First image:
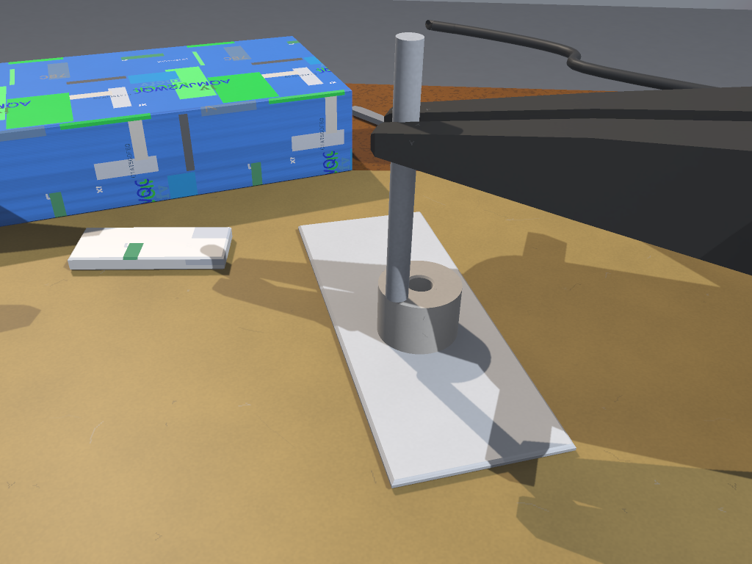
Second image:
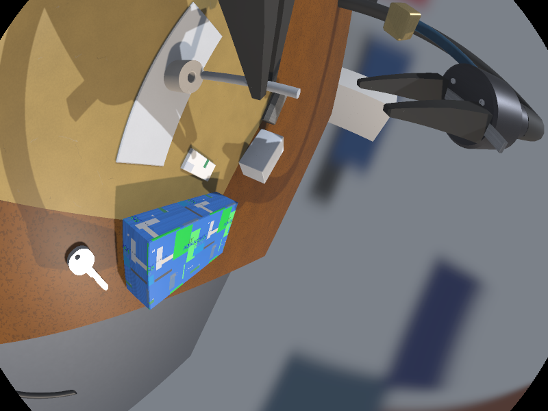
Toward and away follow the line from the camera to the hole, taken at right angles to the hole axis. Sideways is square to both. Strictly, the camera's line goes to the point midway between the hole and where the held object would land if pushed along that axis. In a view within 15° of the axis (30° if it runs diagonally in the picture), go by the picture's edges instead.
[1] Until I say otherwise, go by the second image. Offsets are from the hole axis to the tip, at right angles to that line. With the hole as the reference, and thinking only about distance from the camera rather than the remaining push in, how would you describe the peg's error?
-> Further from the camera than the target
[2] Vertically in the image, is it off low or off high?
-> High
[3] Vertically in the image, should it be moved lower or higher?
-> Lower
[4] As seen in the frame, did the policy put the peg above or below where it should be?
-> Above
